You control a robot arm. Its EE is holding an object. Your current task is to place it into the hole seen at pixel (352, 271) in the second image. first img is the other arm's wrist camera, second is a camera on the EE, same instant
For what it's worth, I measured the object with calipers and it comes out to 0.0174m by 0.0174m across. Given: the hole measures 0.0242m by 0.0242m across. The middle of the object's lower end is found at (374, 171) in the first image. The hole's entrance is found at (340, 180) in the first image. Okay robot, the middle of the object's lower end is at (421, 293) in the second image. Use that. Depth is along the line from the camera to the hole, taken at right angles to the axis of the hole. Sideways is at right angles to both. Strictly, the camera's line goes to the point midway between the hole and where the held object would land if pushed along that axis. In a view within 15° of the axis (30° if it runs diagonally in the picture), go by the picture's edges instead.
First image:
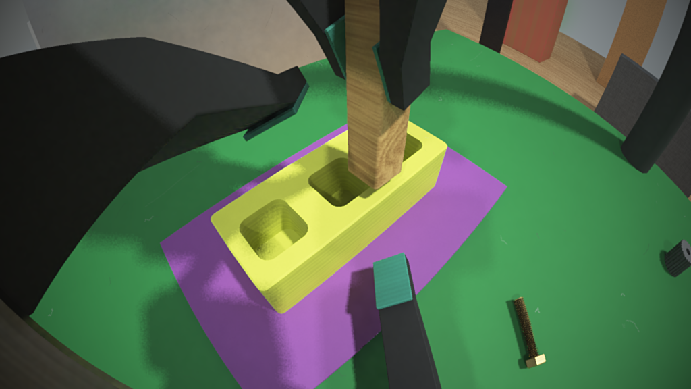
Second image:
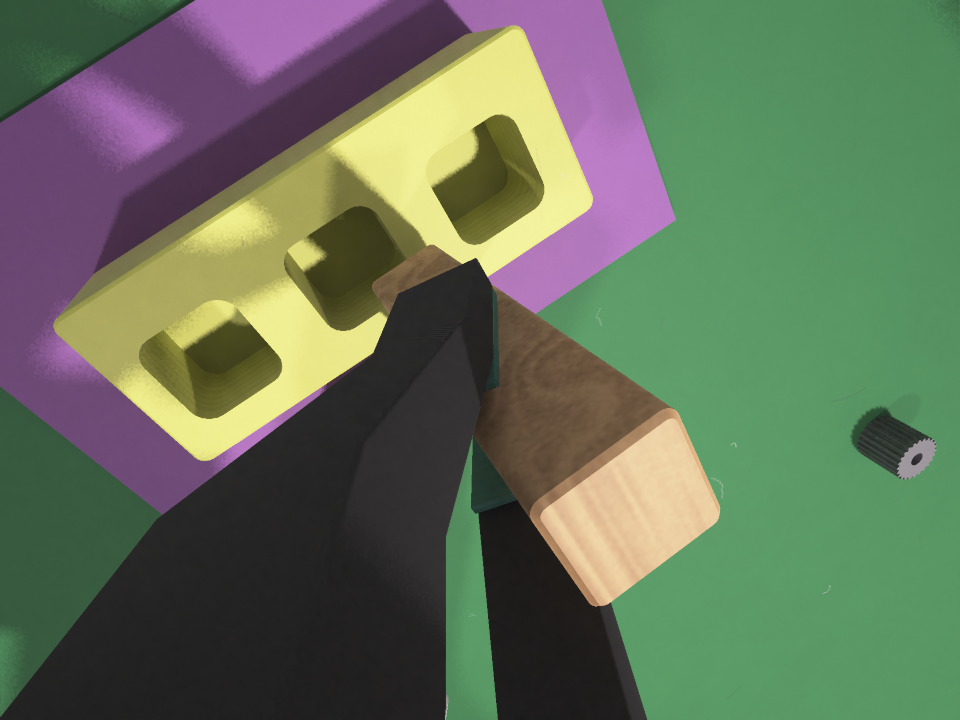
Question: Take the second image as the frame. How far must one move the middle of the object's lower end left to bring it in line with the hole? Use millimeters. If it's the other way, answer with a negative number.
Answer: 11.0
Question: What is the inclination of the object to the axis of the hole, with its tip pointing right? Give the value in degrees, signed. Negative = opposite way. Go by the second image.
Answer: -2
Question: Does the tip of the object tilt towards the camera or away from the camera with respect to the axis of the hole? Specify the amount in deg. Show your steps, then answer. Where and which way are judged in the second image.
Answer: Tip at (421, 293)
50 mm back along its center line: (498, 373)
If it were straight, that would be at (493, 393)
The difference has a component of 14.7 px towards the camera
At about 5.27 px/mm, that's 14.7 / 5.27 = 2.8 mm
Its rear end leans asin(2.8 / 50) = 3° that way, so its tip points away from the camera
Answer: away, 3°
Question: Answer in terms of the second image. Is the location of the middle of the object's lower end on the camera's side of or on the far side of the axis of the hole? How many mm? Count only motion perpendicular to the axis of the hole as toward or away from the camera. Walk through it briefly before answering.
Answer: The second image: tip at (421, 293), hole at (352, 271)
The first image: tip at (374, 171), hole at (340, 180)
Let g be the gap along the axis, d the offset away from the second image's camera, and s the offset to the right in the second image
s ≈ 11.0 mm
In the second image it looks 10.7 mm out along the axis: 0.31 g + 0.94 d - 0.12 s = 10.7
In the first image it looks 3.3 mm out along the axis: 0.66 g - 0.6 d + 0.44 s = 3.3
Solving: g = 7.1 mm, d = 10.4 mm
Answer: far side, 10.4 mm
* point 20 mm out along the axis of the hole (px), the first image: (339, 147)
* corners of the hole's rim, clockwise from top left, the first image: (303, 179), (342, 154), (378, 181), (338, 211)
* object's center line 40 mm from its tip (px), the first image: (379, 87)
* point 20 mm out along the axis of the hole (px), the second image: (364, 299)
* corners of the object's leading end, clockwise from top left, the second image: (373, 284), (431, 245), (465, 301), (410, 339)
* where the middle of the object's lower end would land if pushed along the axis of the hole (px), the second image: (414, 284)
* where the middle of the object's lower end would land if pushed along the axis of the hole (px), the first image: (373, 181)
